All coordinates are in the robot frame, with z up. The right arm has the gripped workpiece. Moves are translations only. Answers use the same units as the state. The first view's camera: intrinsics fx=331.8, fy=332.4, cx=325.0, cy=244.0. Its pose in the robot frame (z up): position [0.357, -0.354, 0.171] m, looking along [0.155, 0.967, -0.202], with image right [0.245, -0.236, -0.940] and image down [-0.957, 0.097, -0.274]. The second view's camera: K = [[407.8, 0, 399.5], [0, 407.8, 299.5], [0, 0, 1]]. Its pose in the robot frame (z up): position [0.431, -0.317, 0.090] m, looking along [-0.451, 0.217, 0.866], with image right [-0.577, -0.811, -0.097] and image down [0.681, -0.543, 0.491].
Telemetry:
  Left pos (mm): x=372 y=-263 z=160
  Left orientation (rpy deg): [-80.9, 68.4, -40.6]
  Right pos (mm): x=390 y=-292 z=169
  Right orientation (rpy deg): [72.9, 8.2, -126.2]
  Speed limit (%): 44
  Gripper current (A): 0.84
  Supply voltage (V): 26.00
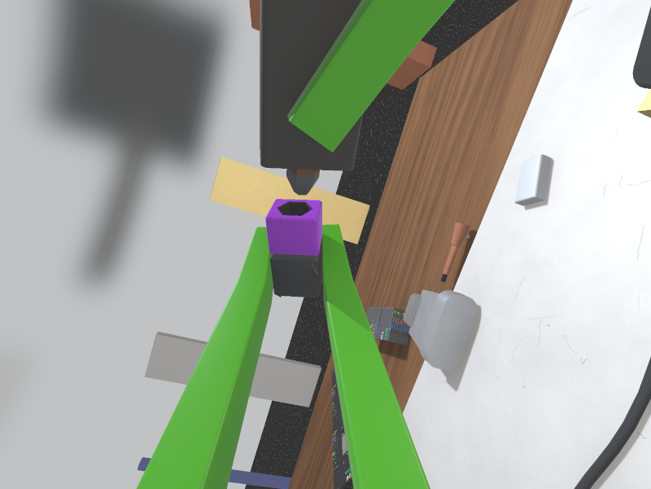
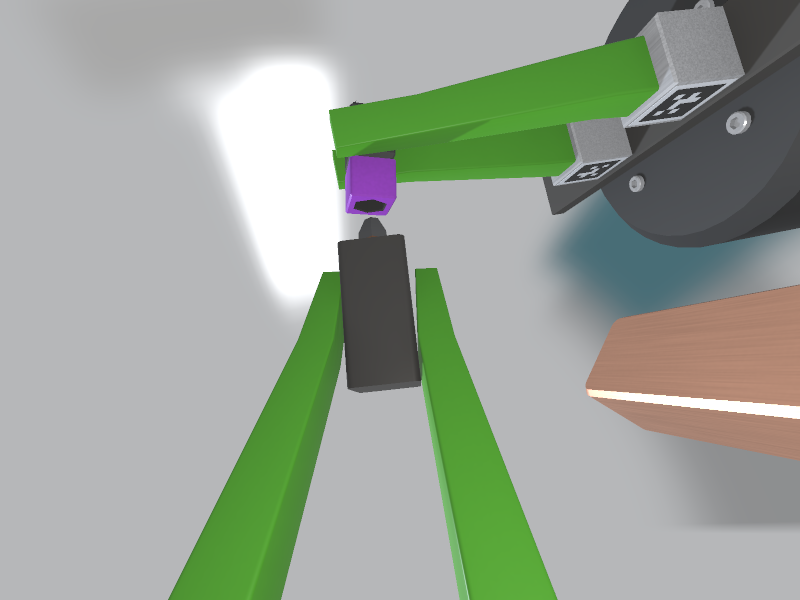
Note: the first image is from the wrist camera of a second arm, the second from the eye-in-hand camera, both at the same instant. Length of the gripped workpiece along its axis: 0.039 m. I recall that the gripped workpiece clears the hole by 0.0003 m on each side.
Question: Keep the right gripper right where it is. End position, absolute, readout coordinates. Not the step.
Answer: x=390 y=-292 z=169
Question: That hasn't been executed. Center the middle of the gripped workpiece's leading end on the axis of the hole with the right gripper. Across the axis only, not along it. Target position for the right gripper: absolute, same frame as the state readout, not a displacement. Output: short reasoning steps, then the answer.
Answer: Now at x=390 y=-292 z=169
Move by x=0 y=1 z=2
x: 390 + 0 = 390
y: -292 + 1 = -291
z: 169 + 2 = 171
Final answer: x=390 y=-291 z=171
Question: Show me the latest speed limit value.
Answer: 44%
